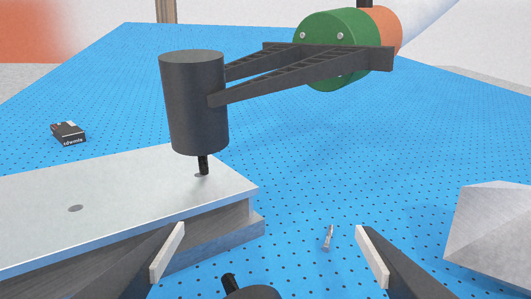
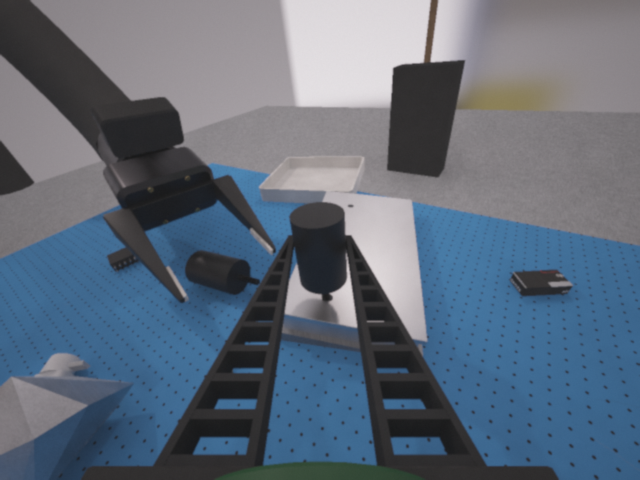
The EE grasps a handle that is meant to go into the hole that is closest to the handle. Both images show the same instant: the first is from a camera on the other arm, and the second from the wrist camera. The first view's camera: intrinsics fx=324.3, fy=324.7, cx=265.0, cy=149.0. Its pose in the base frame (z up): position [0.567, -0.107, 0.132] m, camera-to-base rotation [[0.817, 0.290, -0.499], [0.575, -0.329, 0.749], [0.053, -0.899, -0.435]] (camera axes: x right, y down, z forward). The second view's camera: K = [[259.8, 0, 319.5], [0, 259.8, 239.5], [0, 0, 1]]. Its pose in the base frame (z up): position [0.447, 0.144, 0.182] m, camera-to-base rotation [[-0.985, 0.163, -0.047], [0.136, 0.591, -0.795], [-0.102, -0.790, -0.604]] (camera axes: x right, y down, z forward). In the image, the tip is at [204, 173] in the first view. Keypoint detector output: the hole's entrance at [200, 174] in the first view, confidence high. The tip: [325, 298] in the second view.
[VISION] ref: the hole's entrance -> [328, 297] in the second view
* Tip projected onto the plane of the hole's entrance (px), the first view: [204, 174]

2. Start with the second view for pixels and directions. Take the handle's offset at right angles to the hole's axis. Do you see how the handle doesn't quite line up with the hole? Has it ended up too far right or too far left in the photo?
It's ended up too far left.

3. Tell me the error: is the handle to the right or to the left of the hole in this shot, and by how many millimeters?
To the left, 1.9 millimeters
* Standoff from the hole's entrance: 1.1 mm

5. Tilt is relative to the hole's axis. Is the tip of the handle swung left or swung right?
It's swung right.

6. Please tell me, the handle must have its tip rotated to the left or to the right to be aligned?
To the left.

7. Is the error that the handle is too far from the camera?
No

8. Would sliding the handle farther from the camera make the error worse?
No
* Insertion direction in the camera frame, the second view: [0.00, 0.78, 0.63]
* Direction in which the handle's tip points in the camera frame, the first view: [0.00, 0.88, 0.47]
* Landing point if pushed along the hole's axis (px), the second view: [325, 299]
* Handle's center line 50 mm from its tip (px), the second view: [320, 243]
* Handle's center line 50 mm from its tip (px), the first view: [195, 95]
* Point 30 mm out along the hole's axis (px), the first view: [195, 128]
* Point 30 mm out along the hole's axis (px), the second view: [329, 269]

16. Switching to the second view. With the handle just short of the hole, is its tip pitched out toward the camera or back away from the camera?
Out toward the camera

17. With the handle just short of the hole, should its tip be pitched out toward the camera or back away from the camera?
Back away from the camera
